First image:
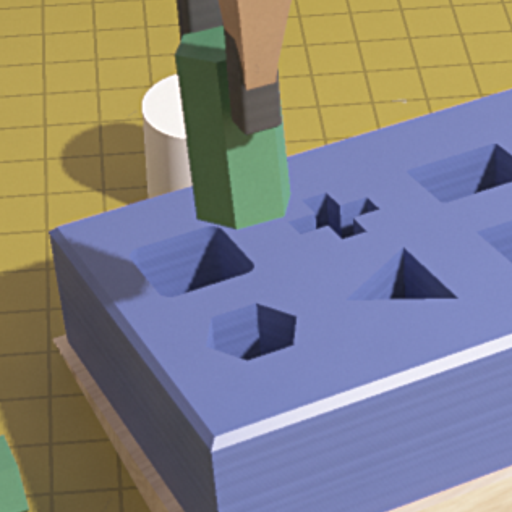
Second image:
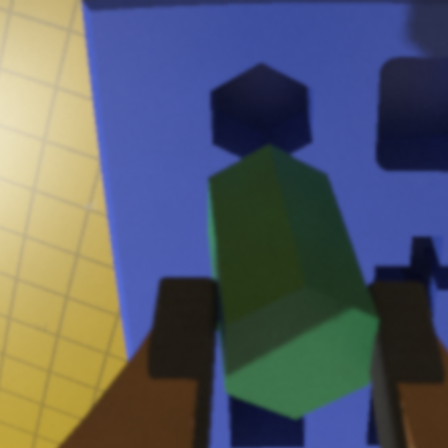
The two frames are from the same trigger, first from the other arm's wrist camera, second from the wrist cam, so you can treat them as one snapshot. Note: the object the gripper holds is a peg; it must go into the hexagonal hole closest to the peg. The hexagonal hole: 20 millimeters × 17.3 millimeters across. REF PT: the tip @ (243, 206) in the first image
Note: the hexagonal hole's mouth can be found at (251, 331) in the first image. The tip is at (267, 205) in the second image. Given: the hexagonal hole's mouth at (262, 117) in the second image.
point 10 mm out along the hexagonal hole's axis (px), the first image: (247, 289)
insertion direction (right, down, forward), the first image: [0.10, 0.80, 0.59]
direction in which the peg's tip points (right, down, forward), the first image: [0.12, 0.85, 0.51]
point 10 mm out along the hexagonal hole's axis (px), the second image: (262, 142)
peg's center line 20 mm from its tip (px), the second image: (285, 288)
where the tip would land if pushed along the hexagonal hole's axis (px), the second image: (264, 121)
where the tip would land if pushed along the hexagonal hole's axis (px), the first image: (255, 329)

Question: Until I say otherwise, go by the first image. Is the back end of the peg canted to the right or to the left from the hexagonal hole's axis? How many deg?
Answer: left, 1 degree

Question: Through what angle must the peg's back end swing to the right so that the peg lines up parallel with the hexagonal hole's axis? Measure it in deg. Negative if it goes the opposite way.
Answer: 1
